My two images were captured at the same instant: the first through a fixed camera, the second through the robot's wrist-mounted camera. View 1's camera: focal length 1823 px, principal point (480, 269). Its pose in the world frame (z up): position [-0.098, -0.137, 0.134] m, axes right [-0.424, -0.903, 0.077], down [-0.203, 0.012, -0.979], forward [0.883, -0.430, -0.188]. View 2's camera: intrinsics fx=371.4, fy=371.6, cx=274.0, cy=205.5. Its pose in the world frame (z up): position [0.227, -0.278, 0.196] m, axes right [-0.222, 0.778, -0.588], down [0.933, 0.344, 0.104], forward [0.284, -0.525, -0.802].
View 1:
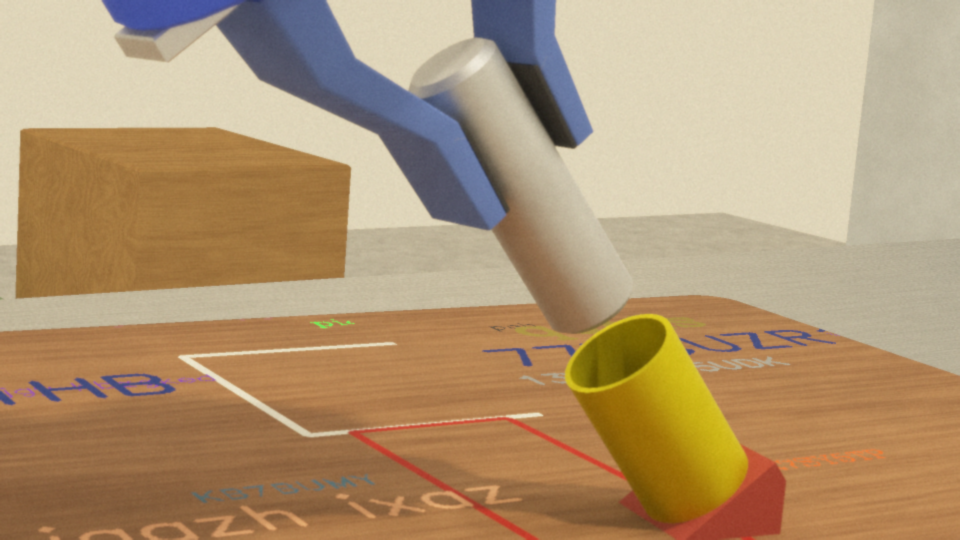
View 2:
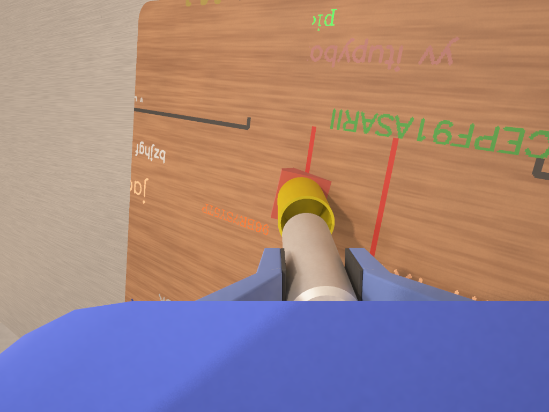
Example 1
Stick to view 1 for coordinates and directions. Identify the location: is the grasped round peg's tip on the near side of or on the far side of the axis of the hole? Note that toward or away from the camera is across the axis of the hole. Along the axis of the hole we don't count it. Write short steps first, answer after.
View 1: tip at (594, 308), hole at (617, 352)
View 2: tip at (305, 234), hole at (306, 223)
Let g be the gap along the axis, d the offset away from view 1's camera, and s the offset to the right in view 1
s ≈ 0.6 mm
In view 1 it looks 12.3 mm out along the axis: 0.88 g + 0.48 d = 12.3
In view 2 it looks -1.6 mm across the axis (right is positive): -0.7 d - 0.72 s = -1.6
Solving: g = 13.1 mm, d = 1.7 mm
=> far side
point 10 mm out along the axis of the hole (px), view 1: (599, 322)
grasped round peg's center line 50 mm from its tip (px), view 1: (498, 147)
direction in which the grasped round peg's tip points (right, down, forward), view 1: [0.48, 0.77, 0.41]
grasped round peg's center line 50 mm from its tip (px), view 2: (316, 283)
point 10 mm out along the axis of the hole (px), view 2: (307, 229)
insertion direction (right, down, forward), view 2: [0.00, -0.29, 0.96]
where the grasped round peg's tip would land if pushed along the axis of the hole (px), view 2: (303, 225)
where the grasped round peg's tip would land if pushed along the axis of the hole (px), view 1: (618, 348)
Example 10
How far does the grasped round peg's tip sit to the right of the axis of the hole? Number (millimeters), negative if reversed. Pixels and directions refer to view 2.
-1.6
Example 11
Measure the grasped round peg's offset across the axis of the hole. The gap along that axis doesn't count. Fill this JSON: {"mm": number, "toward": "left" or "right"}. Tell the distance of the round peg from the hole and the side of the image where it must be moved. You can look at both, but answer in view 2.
{"mm": 1.6, "toward": "right"}
